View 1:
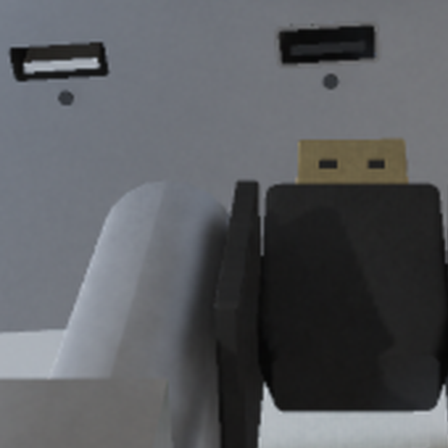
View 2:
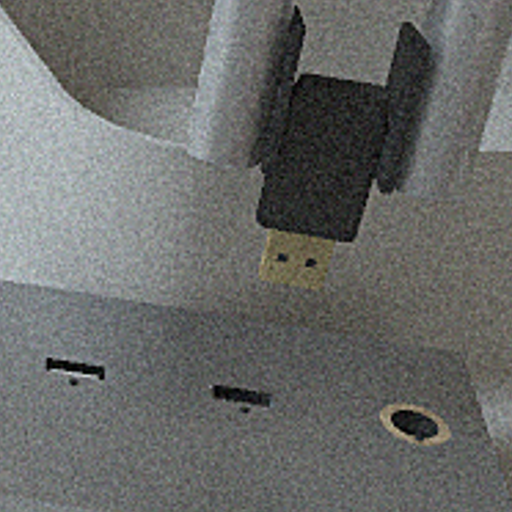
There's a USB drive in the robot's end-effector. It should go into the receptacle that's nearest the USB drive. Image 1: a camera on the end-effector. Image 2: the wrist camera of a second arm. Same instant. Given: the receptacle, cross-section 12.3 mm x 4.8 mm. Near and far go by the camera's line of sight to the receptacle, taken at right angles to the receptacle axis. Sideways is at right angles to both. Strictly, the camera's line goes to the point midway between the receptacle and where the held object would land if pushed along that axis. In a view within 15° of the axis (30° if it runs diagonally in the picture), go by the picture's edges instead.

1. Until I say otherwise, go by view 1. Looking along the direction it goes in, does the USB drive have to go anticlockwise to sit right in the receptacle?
Yes
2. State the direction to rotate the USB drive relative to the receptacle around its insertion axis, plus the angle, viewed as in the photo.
counterclockwise, 4°
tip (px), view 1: [351, 155]
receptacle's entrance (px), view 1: [327, 44]
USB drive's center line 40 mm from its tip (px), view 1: [355, 378]
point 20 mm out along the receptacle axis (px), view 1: [326, 122]
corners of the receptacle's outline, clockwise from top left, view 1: [277, 30], [374, 24], [376, 58], [281, 64]
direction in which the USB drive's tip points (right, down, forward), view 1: [-0.01, -0.59, 0.81]
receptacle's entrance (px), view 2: [243, 396]
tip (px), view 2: [289, 280]
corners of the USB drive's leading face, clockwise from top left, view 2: [258, 269], [320, 280], [321, 291], [258, 280]
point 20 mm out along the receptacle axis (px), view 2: [265, 314]
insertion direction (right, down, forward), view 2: [-0.09, 0.84, 0.53]
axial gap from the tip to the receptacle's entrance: 2.83 cm
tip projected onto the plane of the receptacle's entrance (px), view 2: [257, 397]
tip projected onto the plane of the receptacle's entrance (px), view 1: [349, 41]
